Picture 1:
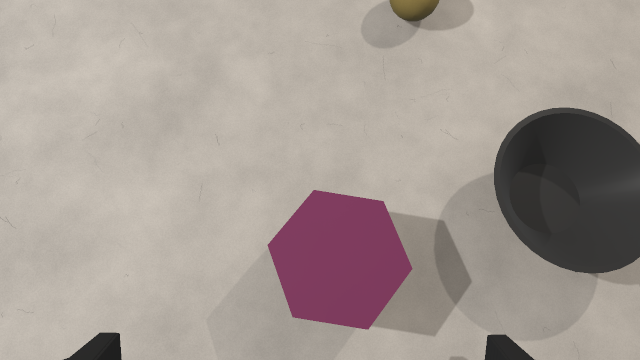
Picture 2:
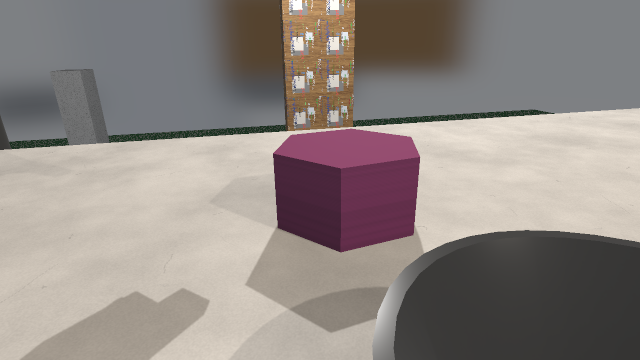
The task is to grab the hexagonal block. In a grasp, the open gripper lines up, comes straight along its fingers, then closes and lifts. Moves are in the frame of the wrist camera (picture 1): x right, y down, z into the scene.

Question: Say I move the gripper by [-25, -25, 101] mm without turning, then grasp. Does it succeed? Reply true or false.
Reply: false

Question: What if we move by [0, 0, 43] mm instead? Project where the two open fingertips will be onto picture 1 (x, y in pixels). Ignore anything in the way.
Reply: [176, 305] and [440, 307]
